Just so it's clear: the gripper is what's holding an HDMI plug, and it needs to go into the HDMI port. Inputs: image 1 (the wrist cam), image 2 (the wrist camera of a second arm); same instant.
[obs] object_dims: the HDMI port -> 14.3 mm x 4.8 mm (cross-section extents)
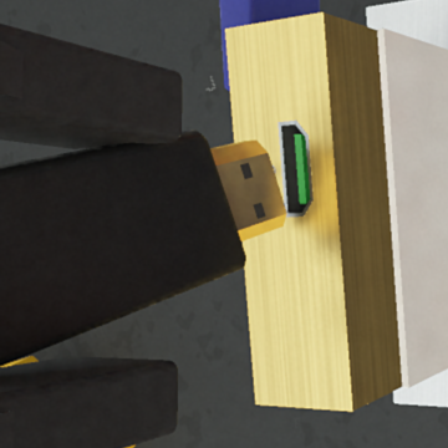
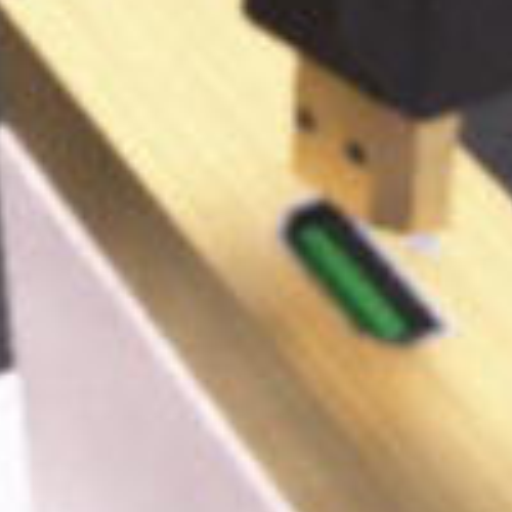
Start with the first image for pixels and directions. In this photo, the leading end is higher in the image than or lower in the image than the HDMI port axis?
lower
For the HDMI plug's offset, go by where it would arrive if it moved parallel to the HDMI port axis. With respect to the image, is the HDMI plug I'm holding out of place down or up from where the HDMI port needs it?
down
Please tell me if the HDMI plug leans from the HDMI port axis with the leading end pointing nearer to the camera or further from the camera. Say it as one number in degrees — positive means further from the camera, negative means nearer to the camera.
-8
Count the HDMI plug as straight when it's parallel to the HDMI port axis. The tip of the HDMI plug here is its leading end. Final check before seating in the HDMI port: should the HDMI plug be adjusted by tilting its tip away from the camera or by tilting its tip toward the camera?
It should be adjusted by tilting its tip 8° away from the camera.
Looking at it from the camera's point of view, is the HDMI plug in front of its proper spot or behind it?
behind
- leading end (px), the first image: (269, 183)
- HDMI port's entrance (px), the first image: (296, 168)
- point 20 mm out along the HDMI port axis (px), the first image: (172, 166)
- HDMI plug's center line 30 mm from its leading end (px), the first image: (33, 253)
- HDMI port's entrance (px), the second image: (353, 271)
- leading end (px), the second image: (359, 196)
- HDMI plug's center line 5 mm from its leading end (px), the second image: (363, 120)
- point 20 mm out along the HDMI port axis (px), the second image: (367, 3)
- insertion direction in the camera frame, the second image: [-0.03, 0.70, 0.72]
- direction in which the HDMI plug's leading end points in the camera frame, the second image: [-0.04, 0.88, 0.48]
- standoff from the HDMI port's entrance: 3.8 mm
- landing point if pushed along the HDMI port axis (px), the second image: (356, 243)
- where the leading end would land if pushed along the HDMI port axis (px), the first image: (289, 183)
